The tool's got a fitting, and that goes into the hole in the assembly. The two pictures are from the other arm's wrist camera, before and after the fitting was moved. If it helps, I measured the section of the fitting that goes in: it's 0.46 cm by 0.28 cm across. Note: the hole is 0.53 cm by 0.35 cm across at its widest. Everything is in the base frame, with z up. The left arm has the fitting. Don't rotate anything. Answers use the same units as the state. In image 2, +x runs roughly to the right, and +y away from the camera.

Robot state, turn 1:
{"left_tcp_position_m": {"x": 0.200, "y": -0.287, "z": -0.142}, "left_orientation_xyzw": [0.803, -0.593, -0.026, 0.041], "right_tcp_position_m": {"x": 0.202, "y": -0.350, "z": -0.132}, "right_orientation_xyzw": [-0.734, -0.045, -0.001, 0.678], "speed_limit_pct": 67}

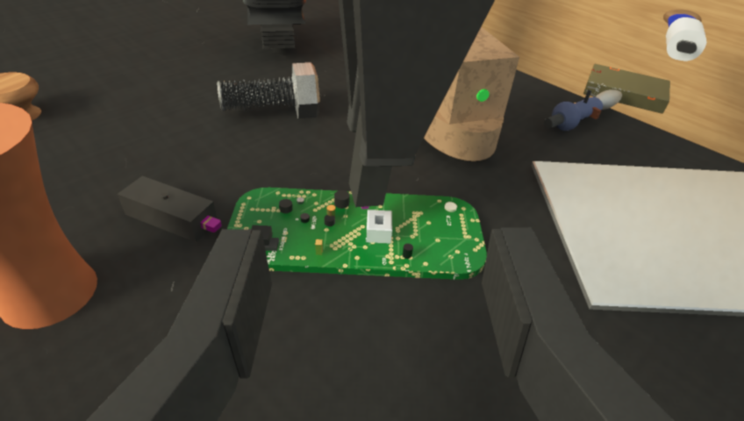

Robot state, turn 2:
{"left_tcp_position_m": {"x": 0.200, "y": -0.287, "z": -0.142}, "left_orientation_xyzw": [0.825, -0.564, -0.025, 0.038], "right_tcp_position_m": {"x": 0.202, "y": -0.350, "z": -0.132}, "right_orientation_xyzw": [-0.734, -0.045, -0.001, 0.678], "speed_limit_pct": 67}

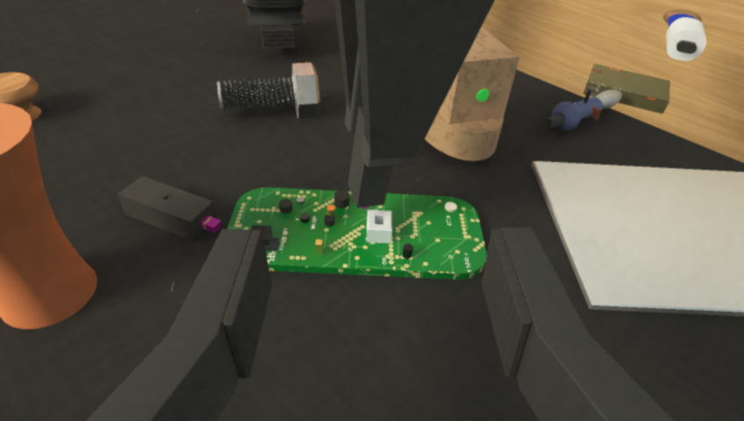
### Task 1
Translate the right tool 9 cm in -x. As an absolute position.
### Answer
{"x": 0.112, "y": -0.350, "z": -0.132}
